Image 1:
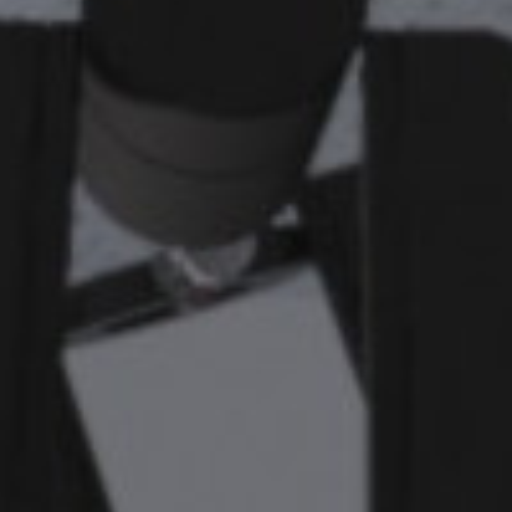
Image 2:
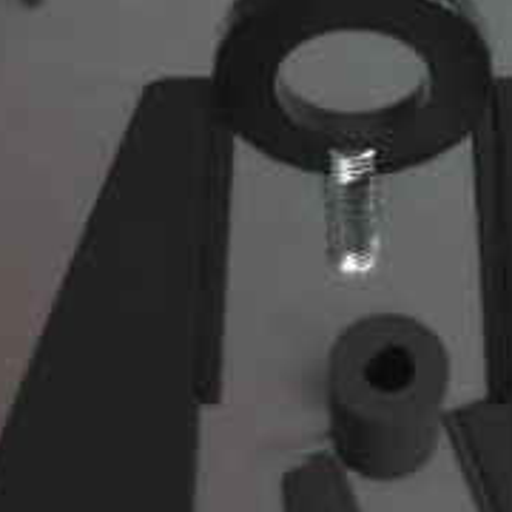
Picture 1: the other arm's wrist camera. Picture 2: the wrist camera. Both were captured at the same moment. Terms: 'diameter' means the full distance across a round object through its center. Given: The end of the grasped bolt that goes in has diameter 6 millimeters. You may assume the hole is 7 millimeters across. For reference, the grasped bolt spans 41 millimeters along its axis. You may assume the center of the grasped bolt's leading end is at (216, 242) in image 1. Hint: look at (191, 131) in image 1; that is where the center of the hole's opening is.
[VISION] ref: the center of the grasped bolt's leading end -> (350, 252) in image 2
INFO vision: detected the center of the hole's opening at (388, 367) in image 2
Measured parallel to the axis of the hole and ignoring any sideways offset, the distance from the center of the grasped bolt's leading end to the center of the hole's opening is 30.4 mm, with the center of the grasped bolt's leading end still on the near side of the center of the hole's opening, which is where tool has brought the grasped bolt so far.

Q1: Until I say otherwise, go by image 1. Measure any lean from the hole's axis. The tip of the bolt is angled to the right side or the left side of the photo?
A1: It is angled to the right side.
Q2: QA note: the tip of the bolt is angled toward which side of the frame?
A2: Right
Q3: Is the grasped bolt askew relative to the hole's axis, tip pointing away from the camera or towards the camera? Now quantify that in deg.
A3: 7° towards
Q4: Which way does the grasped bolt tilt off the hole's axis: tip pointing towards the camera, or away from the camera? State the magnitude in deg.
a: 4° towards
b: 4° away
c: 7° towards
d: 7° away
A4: c
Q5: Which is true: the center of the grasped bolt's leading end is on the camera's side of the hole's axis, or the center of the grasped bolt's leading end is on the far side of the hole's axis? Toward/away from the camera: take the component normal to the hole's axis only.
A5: far side
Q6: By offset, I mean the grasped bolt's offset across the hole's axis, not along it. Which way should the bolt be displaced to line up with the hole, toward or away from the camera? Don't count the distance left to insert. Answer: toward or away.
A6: toward
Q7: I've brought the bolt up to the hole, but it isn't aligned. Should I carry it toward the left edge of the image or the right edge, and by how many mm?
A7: The left edge, 3.7 mm
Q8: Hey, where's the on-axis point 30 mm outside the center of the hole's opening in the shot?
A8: (158, 266)
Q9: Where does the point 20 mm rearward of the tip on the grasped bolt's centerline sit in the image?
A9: (180, 278)
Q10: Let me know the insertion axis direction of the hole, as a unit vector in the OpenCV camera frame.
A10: [0.09, -0.45, -0.89]
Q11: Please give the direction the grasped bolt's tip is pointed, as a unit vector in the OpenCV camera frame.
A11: [0.15, -0.31, -0.94]
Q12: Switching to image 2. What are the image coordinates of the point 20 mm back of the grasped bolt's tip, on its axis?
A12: (352, 127)
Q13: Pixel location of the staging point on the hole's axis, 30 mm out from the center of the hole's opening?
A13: (395, 258)
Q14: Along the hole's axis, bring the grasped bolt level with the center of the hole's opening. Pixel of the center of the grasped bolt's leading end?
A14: (350, 363)
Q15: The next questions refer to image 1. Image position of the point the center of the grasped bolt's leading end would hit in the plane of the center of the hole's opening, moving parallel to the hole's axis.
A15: (260, 102)
